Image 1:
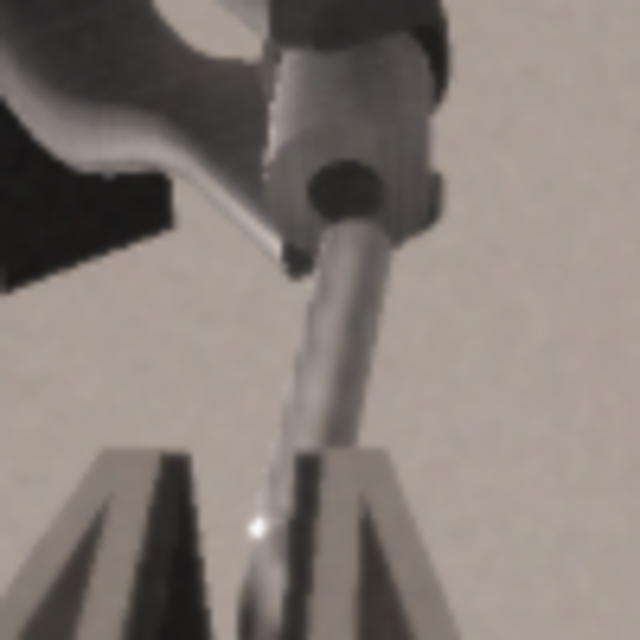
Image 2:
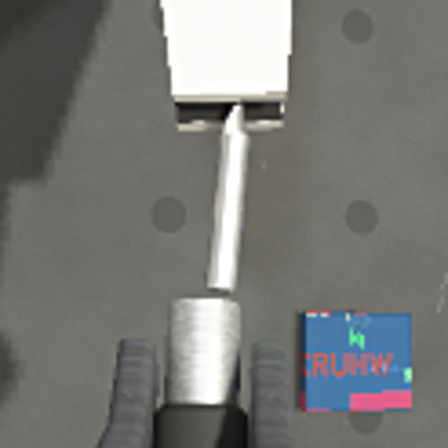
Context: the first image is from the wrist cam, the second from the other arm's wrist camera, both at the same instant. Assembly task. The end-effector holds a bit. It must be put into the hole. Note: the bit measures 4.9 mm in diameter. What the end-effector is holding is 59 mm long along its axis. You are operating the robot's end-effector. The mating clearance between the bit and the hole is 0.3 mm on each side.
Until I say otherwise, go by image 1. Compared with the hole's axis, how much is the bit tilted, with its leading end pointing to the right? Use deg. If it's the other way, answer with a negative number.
6
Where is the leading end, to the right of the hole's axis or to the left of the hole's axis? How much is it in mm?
Right, 1.0 mm
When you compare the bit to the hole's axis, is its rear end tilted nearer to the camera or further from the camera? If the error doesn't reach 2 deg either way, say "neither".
Further
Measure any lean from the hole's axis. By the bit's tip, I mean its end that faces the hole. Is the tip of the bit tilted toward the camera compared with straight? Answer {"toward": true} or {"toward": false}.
{"toward": true}
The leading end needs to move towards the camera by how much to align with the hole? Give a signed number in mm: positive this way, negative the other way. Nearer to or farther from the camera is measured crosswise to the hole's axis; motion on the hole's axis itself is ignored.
2.4
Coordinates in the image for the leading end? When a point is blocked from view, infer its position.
(358,244)
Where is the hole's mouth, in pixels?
(347,193)
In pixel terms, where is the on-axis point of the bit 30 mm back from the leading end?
(284,591)
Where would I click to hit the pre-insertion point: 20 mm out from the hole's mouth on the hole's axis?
(335,384)
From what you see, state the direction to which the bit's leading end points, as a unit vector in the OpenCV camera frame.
[0.11, -0.74, 0.66]
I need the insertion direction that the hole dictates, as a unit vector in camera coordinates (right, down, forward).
[0.00, -0.70, 0.71]
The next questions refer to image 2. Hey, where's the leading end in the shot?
(220,292)
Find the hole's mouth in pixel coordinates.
(204,306)
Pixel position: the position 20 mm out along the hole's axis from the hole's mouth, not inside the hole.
(208,187)
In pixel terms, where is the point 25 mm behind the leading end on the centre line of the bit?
(234,142)
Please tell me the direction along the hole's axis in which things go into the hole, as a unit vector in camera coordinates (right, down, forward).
[-0.02, 0.95, -0.32]
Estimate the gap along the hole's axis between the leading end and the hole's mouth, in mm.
2.5 mm
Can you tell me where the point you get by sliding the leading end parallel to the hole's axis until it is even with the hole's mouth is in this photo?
(220,308)
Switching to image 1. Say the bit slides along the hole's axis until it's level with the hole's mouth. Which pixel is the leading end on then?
(359,222)
